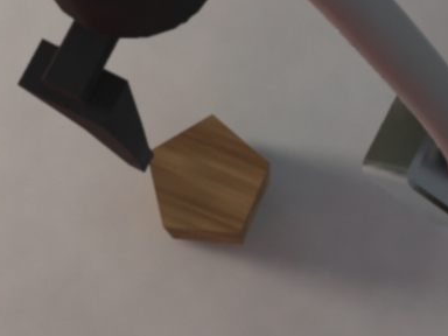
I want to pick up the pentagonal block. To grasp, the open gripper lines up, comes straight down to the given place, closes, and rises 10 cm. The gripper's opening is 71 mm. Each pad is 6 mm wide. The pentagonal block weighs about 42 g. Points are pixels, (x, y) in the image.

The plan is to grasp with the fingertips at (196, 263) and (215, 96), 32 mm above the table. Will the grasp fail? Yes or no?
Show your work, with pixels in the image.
Way in: clear.
The fingers overlap it by 10 mm from their tips.
Width at the pads: 47 mm
Once gripped, the pads press on it head-on.
Weight: about 42 g
Center of mass: (209, 186), 4 mm horizontally from the middle of where it's gripped
The pads can hold that.
Answer: No
